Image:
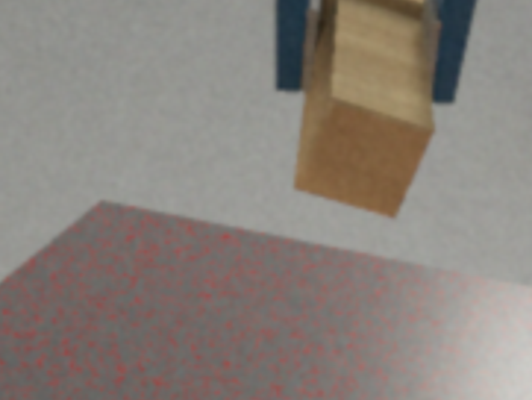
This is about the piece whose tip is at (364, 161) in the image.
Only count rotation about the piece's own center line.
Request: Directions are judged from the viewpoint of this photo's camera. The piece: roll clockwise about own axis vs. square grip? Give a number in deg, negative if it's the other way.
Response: 15
